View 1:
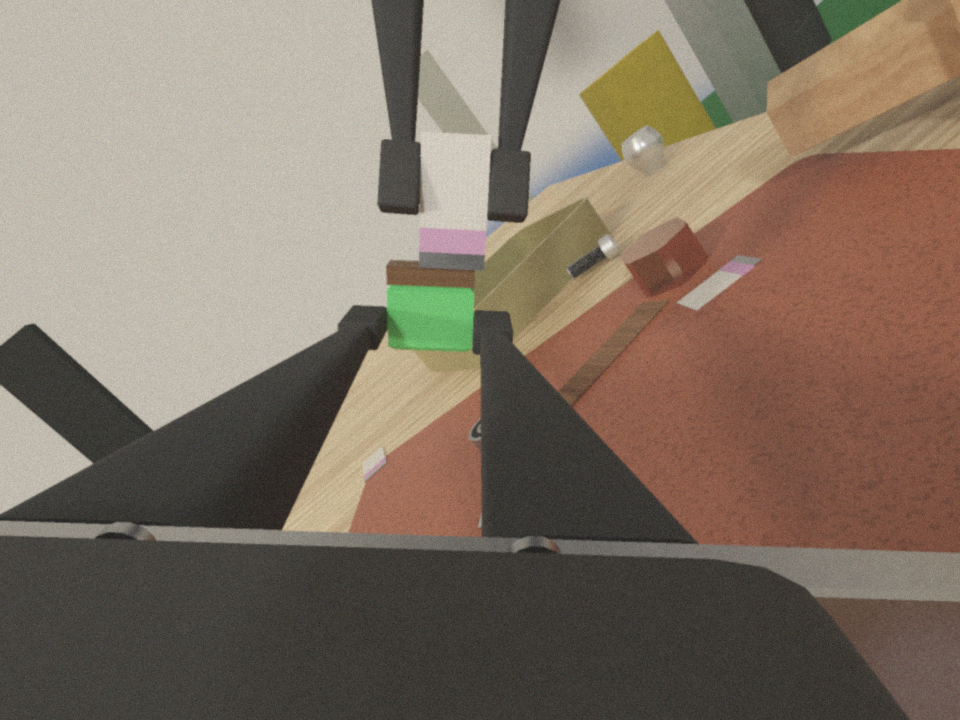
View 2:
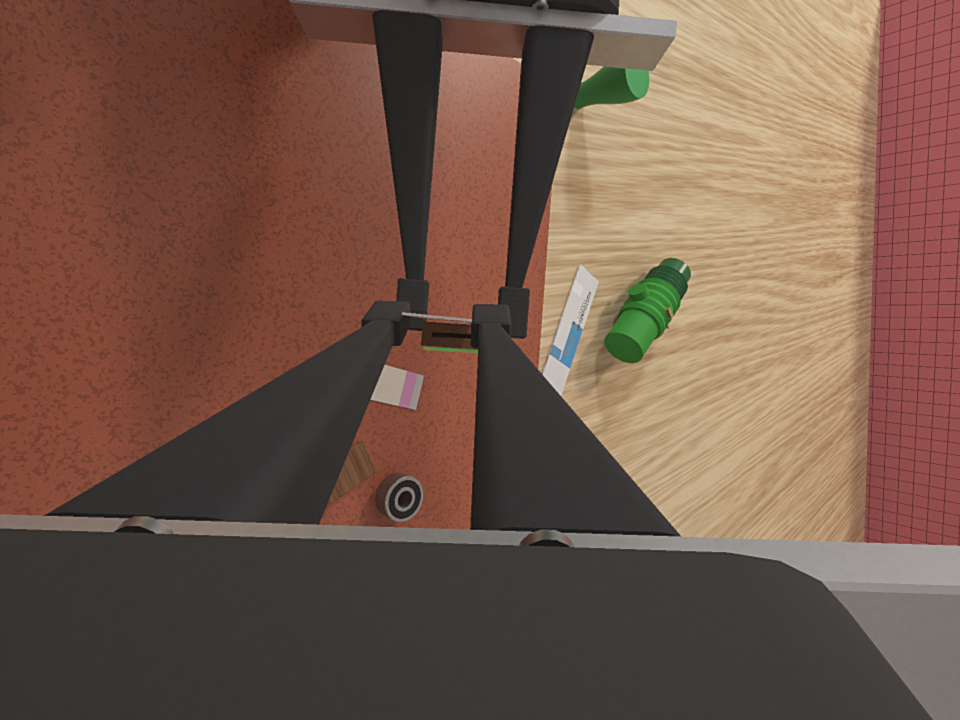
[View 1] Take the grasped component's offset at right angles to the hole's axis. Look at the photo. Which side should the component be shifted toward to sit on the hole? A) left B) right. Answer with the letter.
A
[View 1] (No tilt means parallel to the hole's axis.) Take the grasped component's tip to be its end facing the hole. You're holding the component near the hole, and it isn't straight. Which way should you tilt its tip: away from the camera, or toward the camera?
away
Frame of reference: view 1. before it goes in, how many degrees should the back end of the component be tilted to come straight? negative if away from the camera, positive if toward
+6°
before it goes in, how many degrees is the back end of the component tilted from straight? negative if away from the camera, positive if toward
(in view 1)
-6°
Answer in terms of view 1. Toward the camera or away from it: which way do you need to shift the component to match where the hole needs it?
Away
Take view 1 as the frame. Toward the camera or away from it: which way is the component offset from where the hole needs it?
Toward
